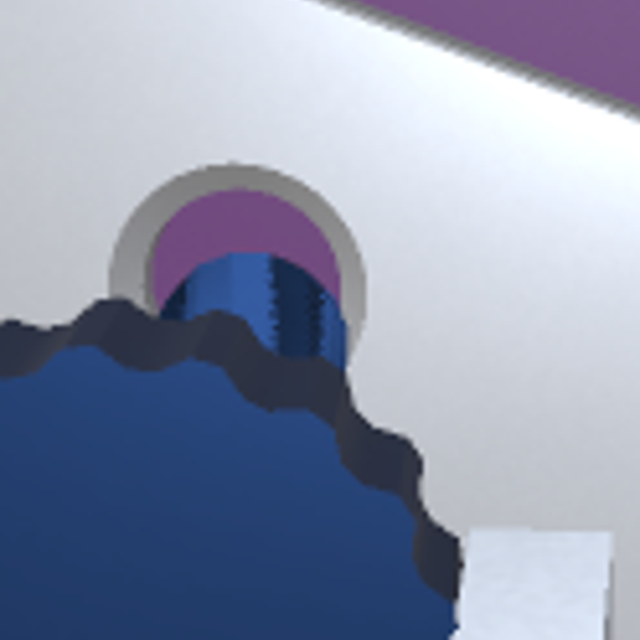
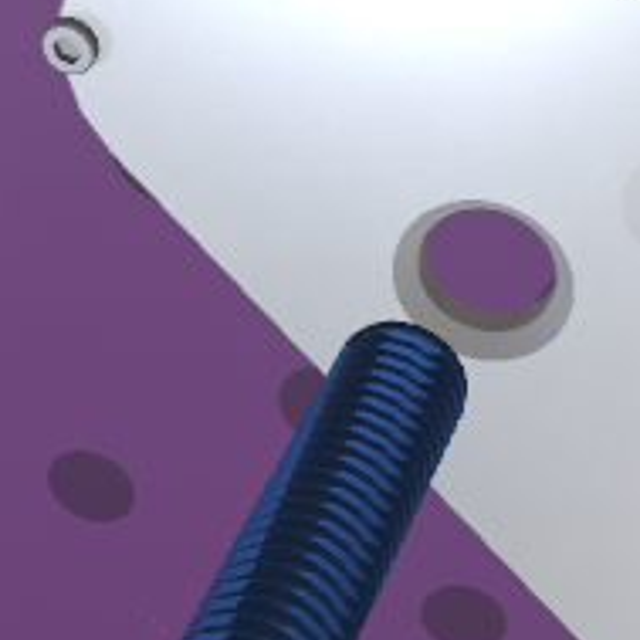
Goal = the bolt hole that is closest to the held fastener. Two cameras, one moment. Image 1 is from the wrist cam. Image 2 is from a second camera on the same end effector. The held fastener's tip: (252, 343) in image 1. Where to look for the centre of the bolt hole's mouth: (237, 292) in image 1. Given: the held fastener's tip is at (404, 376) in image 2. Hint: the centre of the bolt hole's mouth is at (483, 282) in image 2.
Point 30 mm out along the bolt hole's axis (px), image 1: (158, 382)
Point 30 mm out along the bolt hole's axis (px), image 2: (416, 474)
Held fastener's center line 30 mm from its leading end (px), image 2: (300, 581)
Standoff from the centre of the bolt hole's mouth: 19 mm
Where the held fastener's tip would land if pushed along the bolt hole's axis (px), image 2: (447, 262)
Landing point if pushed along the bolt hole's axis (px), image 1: (294, 290)

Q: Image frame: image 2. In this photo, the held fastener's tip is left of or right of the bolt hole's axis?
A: Left

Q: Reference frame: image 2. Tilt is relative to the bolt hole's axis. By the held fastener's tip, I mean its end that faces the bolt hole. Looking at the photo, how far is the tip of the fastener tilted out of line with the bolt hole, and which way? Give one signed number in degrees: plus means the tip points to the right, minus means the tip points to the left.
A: 4°

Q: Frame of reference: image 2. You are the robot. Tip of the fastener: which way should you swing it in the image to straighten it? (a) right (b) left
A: b

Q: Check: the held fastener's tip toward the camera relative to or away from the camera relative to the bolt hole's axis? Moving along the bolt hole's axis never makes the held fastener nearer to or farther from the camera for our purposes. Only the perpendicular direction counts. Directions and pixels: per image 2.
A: Toward

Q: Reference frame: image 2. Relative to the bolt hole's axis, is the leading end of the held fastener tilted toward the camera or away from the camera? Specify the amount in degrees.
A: Away, 1 deg

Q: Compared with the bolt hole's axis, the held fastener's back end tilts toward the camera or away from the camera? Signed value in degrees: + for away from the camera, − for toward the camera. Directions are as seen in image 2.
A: -1

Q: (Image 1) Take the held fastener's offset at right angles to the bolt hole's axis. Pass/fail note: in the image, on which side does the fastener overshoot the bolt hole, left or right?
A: Right

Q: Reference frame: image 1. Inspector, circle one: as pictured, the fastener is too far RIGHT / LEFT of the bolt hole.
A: Right
